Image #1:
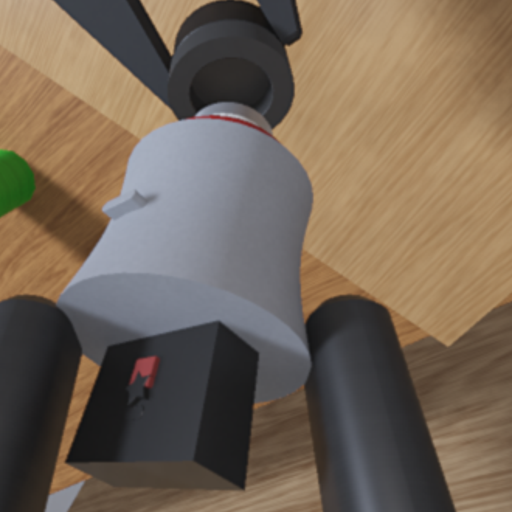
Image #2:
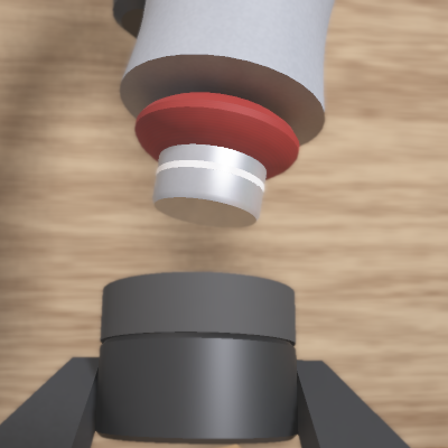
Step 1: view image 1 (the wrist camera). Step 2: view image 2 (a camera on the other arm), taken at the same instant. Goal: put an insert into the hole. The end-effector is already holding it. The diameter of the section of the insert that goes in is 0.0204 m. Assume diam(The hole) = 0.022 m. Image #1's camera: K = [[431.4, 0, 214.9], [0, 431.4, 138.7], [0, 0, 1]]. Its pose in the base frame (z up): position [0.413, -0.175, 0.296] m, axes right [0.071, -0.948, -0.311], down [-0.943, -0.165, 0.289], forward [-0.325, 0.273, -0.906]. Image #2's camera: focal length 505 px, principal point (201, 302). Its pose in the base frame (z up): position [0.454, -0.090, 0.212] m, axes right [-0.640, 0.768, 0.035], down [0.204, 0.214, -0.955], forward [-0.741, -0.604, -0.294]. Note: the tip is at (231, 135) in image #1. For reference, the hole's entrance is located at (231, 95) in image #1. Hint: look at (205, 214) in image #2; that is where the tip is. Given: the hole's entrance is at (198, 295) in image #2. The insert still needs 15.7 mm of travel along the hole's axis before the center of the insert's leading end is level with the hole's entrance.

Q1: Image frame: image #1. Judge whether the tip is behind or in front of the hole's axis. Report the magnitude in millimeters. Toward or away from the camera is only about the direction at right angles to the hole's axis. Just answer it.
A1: behind, 1.2 mm
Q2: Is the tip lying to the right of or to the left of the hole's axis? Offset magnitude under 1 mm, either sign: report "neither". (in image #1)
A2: neither
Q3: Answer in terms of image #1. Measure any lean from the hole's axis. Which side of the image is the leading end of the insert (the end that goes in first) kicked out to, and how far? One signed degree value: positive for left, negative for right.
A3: -10°
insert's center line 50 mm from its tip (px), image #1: (181, 337)
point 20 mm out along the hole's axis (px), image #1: (233, 143)
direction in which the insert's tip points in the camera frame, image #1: [0.18, -0.63, 0.76]
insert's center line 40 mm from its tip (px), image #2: (237, 13)
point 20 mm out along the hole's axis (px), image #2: (200, 190)
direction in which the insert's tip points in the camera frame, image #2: [-0.16, 0.98, -0.08]
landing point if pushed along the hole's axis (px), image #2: (204, 296)
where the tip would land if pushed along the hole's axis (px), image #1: (230, 98)
